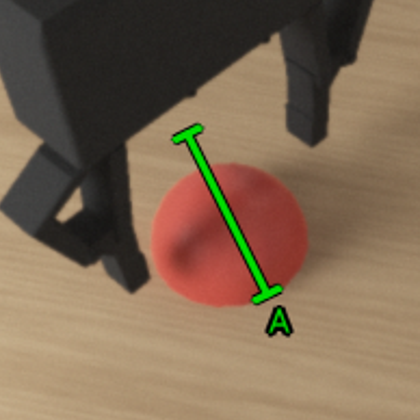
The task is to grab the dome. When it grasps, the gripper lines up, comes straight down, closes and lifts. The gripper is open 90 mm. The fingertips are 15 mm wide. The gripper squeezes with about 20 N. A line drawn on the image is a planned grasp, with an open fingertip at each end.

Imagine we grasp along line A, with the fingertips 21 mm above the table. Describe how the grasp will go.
It slips out of the fingers as they lift.
